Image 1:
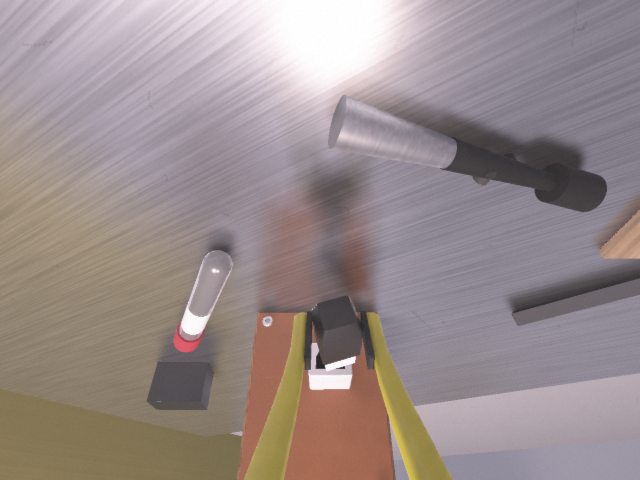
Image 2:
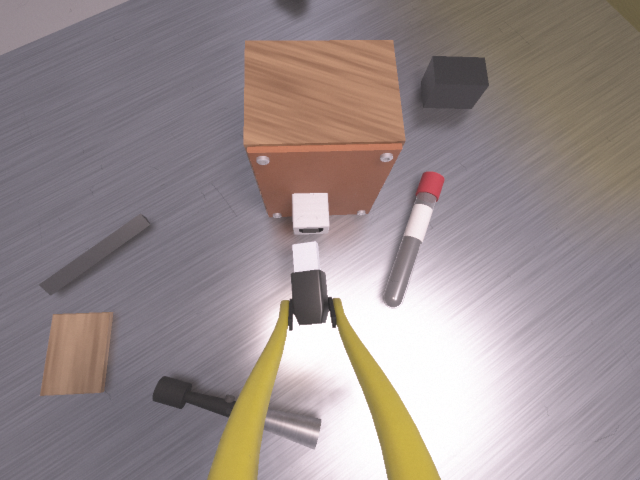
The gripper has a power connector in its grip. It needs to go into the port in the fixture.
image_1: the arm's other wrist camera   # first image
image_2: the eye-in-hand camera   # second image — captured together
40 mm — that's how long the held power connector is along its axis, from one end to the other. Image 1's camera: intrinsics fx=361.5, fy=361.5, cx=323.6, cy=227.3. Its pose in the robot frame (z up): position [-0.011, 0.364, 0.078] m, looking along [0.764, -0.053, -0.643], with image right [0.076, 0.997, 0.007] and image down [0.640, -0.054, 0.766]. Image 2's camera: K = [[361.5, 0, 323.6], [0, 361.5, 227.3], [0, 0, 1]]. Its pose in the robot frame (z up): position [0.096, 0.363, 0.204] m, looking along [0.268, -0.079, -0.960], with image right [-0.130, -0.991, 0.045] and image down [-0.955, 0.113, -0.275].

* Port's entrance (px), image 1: (330, 358)
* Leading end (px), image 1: (337, 357)
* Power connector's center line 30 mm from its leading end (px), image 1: (336, 325)
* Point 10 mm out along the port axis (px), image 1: (330, 350)
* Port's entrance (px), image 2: (311, 230)
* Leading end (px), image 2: (306, 244)
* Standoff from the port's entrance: 0.0078 m
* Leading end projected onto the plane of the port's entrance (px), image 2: (305, 229)
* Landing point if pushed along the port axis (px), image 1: (337, 364)
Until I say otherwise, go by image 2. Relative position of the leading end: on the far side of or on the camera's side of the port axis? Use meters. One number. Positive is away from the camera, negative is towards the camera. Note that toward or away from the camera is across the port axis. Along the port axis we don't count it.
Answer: -0.0023
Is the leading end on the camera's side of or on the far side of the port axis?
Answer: Camera's side
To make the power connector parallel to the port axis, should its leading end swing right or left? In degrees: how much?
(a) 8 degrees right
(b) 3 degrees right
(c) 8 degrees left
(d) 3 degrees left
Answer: b
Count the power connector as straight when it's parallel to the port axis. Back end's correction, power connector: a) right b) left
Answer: b
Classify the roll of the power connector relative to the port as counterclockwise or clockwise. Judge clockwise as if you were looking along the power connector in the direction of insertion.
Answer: Counterclockwise
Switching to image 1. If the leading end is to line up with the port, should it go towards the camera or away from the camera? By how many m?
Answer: Away, 0.0019 m
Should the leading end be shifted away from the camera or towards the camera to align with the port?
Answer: Away
